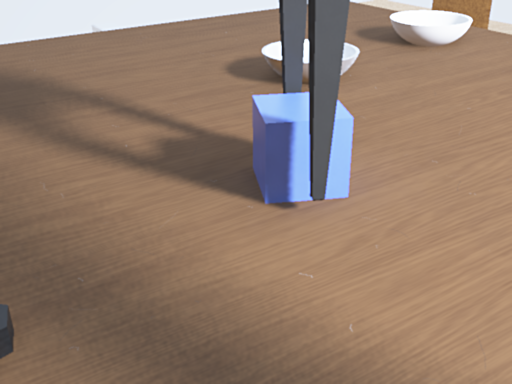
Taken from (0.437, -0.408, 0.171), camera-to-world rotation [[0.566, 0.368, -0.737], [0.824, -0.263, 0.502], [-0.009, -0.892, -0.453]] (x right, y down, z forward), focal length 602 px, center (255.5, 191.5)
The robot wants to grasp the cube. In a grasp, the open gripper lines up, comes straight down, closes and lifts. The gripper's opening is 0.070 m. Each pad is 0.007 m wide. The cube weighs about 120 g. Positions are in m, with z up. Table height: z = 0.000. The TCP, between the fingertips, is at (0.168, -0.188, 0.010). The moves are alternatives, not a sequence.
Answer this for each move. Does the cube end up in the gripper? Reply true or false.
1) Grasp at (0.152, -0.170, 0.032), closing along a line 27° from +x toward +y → false
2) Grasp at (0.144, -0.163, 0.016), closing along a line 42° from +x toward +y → false
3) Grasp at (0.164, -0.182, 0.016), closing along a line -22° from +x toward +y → true
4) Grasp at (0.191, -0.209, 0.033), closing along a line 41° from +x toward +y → false
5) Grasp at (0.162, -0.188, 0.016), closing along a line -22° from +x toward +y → true
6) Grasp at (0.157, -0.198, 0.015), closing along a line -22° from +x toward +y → true
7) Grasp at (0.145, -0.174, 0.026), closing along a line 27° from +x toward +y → false
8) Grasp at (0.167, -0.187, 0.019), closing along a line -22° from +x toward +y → true
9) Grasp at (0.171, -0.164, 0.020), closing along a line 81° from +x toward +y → false
